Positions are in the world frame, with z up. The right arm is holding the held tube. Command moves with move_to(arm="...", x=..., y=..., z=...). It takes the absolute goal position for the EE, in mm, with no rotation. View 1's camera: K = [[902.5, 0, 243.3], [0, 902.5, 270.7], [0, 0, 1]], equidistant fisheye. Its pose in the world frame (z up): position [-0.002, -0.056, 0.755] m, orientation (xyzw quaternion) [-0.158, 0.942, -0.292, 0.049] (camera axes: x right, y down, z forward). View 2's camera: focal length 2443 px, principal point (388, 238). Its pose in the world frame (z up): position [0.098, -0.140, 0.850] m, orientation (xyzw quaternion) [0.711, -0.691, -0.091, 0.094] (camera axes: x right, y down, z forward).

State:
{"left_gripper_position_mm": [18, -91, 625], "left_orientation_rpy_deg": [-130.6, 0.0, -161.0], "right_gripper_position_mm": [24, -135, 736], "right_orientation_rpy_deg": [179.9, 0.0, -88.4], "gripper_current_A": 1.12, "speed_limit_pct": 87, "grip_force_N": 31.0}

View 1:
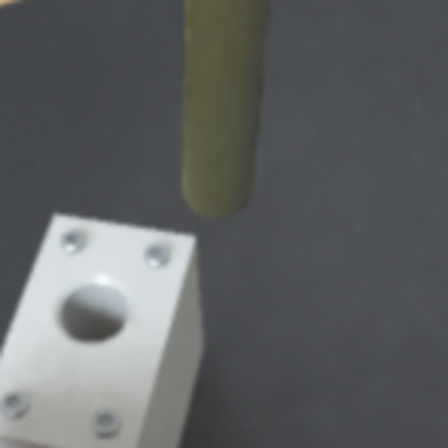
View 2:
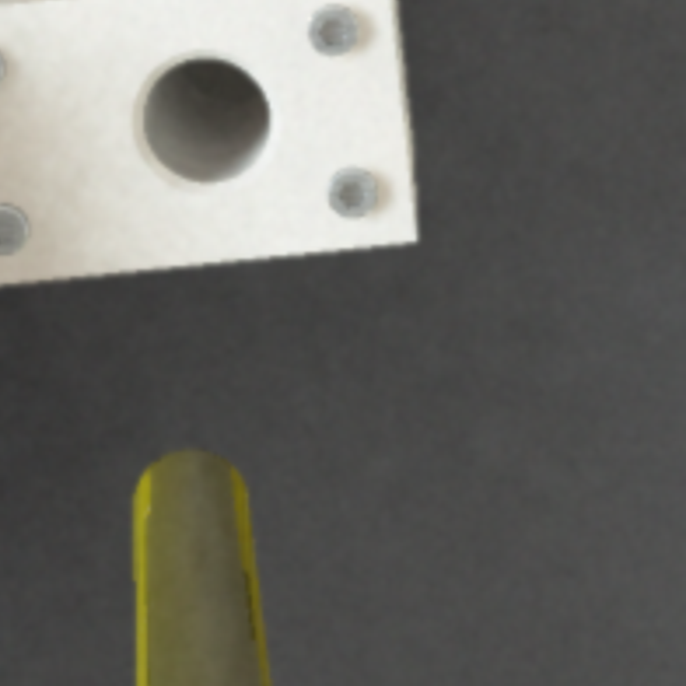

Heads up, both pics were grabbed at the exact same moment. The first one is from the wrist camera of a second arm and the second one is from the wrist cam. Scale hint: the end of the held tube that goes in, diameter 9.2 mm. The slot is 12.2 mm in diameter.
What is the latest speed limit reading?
87%

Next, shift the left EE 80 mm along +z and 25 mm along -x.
move_to(arm="left", x=-7, y=-91, z=705)

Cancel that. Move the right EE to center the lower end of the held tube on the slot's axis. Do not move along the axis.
move_to(arm="right", x=47, y=-133, z=736)
